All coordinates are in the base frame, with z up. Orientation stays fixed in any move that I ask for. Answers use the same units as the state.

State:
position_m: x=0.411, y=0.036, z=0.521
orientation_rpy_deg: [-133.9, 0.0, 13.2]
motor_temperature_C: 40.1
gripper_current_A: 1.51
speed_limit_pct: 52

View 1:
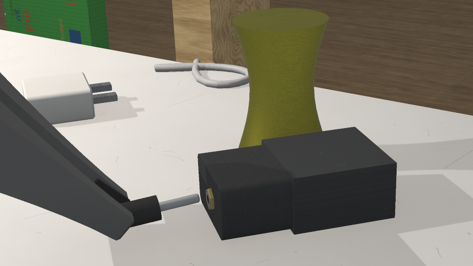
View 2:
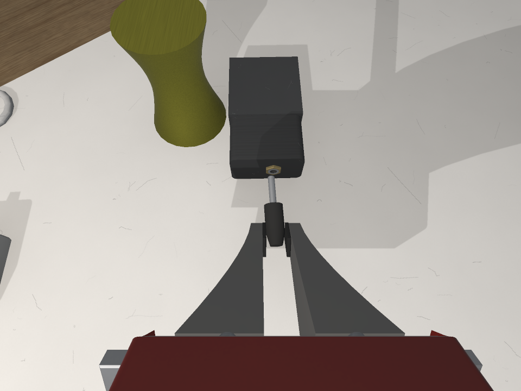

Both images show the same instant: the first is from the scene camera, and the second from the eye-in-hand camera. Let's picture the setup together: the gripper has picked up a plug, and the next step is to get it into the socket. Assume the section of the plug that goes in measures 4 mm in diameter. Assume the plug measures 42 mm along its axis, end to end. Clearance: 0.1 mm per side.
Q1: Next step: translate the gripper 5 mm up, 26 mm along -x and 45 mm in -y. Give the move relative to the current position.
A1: x=-0.026, y=-0.045, z=0.005
